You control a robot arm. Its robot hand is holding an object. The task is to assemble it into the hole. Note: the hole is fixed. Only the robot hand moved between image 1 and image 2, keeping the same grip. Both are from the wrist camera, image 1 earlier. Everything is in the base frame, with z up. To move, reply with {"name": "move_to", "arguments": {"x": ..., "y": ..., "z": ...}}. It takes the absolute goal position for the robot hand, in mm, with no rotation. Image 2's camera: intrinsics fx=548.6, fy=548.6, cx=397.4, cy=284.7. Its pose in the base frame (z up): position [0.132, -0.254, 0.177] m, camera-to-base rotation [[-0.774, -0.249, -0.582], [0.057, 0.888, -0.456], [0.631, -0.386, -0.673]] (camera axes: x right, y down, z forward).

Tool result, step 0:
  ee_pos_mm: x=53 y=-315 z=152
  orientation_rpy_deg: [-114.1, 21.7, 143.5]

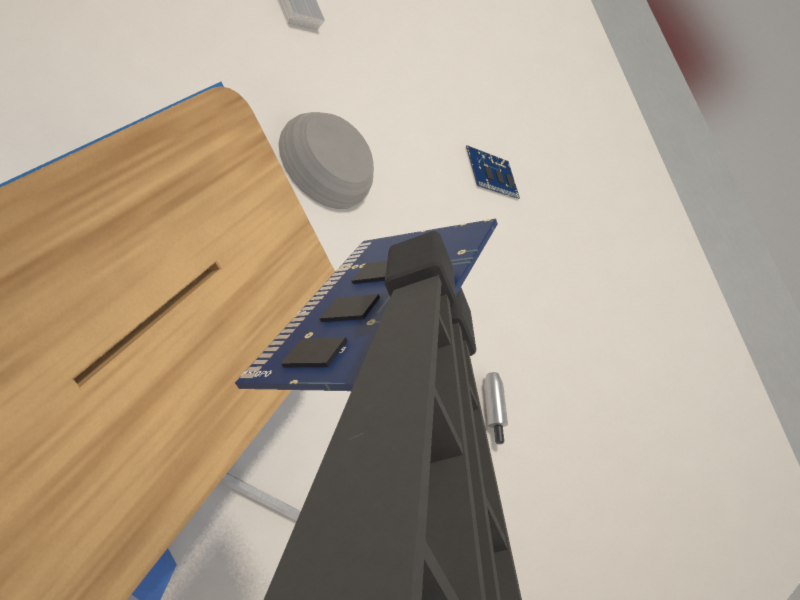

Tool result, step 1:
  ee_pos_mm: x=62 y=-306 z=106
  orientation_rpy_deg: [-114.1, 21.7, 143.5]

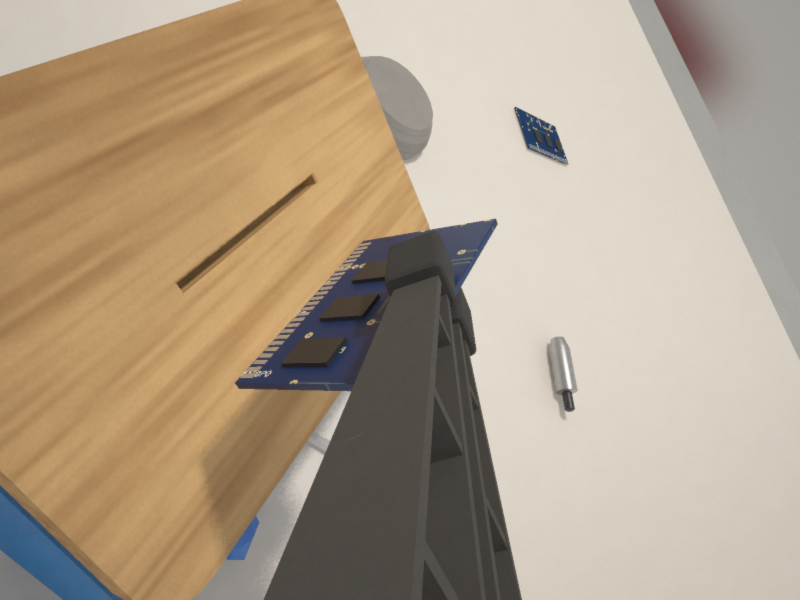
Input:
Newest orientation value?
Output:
[-114.1, 21.7, 143.5]
